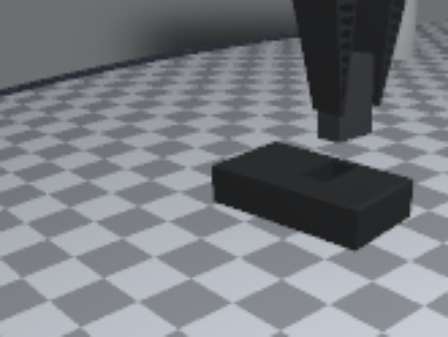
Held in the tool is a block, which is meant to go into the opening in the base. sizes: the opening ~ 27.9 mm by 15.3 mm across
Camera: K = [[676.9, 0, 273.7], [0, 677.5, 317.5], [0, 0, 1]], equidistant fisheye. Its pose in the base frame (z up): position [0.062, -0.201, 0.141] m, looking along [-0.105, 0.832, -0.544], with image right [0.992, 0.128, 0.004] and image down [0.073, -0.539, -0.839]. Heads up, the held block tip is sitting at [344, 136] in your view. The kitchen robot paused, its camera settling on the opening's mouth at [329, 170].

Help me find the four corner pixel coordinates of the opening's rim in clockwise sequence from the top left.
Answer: [300, 174], [332, 160], [356, 167], [325, 181]
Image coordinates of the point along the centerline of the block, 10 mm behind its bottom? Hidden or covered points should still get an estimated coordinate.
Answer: [345, 116]
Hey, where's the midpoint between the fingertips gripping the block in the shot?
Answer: [347, 107]
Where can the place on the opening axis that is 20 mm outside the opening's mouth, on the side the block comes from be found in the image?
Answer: [330, 133]
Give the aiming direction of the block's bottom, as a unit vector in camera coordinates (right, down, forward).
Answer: [0.01, 0.87, 0.49]
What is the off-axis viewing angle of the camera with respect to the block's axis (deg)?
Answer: 76
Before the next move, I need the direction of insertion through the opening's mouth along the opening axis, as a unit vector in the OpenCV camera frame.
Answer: [0.00, 0.84, 0.54]
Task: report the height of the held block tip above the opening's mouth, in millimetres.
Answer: 20.2
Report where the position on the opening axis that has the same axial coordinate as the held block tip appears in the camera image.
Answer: [330, 132]
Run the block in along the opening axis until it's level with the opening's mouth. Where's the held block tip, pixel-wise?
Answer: [343, 174]
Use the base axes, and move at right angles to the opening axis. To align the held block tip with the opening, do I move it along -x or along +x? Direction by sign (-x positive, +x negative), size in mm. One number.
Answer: 7.2
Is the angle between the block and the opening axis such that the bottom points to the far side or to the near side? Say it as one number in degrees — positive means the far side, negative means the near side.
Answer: -3
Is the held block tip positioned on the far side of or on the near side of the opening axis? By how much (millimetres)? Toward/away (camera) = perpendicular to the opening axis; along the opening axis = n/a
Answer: Unclear from this view: probably between 8.0 mm to the near side and 9.0 mm to the far side. I'd look again from closer, or from another side.
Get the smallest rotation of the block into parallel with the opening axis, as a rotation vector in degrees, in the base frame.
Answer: [3, 1, 0]
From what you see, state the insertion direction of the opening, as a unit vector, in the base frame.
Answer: [0.00, 0.00, -1.00]
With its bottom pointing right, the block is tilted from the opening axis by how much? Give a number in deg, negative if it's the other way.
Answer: 1
